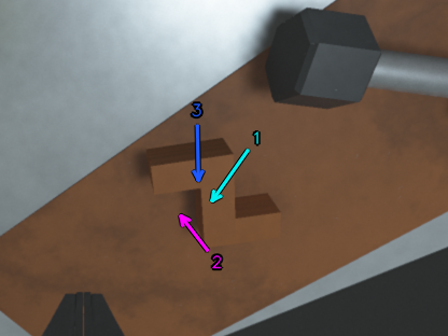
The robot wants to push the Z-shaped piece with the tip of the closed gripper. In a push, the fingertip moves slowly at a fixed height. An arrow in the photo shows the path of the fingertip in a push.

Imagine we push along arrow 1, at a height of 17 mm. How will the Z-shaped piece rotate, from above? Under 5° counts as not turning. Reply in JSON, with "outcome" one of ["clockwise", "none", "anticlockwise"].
{"outcome": "anticlockwise"}
